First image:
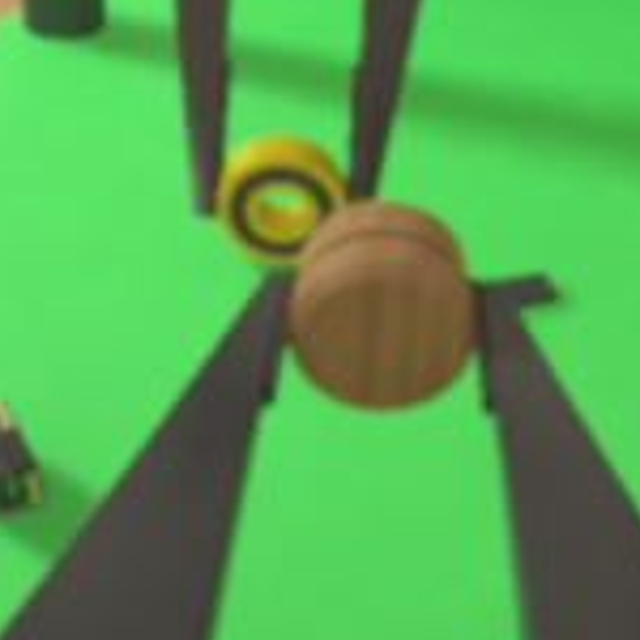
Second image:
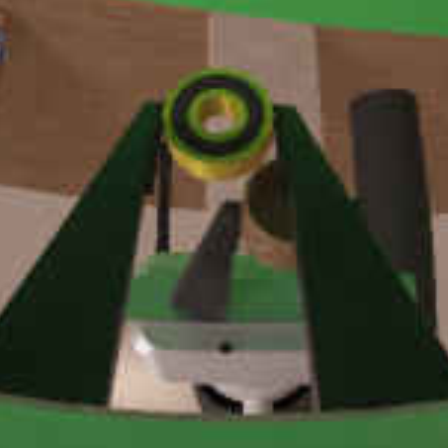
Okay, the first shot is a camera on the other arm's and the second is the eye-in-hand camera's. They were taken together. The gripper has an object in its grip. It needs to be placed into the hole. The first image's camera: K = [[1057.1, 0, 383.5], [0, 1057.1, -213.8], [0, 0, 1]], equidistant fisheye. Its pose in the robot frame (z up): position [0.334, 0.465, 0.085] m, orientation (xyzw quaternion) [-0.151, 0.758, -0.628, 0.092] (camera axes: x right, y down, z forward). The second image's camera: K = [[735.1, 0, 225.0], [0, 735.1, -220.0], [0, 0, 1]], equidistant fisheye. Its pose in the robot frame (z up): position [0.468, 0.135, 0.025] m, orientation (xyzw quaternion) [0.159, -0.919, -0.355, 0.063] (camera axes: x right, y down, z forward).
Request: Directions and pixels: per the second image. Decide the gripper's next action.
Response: Swing the object's tail end 3° right and 5° farther from the camera, pivoting on its leading end. Move the object 21 mm right and 2 mm closer to the camera. Then guide it straight in.
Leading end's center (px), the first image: x=281, y=212
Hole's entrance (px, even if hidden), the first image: x=384, y=272
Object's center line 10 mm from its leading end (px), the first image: x=283, y=189
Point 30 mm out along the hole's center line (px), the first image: x=386, y=202
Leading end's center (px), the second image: x=220, y=133
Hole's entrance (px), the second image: x=295, y=198
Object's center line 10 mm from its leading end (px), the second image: x=218, y=116
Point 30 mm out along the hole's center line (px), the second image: x=307, y=149
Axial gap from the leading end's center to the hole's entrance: 31 mm
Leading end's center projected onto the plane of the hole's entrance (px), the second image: x=219, y=184
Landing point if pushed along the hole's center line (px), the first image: x=263, y=285
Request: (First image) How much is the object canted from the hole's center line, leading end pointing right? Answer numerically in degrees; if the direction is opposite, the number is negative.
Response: 4
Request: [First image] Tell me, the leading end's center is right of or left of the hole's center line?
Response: Left
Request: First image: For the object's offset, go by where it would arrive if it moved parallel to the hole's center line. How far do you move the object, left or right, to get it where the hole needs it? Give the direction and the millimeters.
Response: 21 mm right
